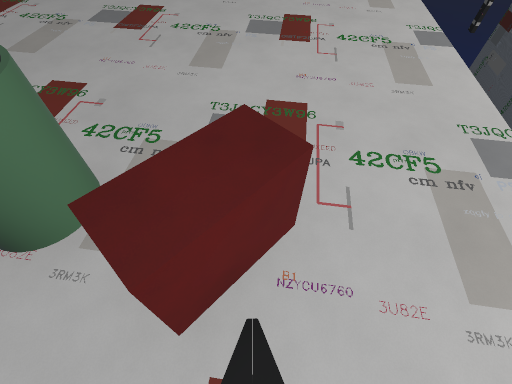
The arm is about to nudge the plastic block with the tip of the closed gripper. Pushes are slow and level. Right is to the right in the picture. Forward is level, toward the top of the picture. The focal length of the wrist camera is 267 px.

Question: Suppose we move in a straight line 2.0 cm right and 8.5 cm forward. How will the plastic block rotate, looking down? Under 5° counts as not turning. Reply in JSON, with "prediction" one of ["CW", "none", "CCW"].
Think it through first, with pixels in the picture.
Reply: The push goes from (252, 322) to (281, 193).
In the picture, it goes mostly up.
The center of mass is at (212, 217). Projected to the push's height, it's at (217, 241).
The push's line passes right of the center of mass.
Pushing up, right of the center of mass, turns it counterclockwise.
Answer: {"prediction": "CCW"}

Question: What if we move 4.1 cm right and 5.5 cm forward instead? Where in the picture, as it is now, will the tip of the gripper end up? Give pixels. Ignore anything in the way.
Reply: (315, 230)

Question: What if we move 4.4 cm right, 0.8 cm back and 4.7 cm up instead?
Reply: (371, 315)

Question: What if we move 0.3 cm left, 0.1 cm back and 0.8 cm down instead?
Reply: (246, 327)
